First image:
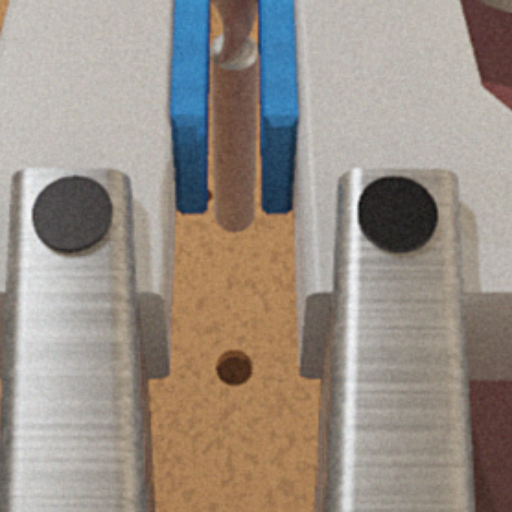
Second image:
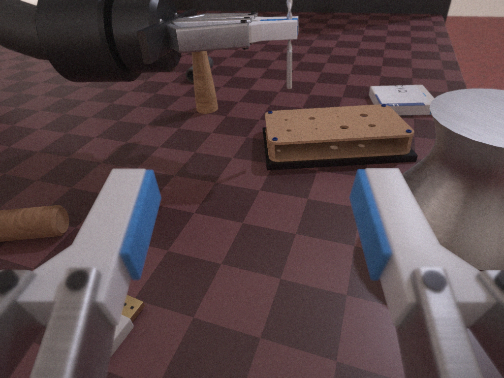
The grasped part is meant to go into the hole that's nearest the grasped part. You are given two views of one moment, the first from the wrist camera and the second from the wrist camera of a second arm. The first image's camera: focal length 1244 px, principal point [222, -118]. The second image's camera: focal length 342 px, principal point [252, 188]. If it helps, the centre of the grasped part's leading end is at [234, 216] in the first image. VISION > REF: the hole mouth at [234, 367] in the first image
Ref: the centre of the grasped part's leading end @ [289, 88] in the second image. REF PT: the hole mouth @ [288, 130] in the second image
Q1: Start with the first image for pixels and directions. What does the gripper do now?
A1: It's lined up and straight, so guide it straight in.
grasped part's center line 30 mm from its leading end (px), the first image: [234, 43]
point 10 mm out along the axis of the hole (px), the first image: [234, 333]
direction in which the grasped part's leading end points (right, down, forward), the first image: [0.01, 0.70, 0.72]
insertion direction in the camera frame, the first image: [0.01, 0.70, 0.72]
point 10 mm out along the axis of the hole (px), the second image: [289, 119]
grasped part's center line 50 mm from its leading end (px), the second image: [289, 22]
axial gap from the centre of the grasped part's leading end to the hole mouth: 3.8 cm
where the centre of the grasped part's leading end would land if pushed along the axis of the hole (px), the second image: [289, 130]
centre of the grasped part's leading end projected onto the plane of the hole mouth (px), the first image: [233, 366]
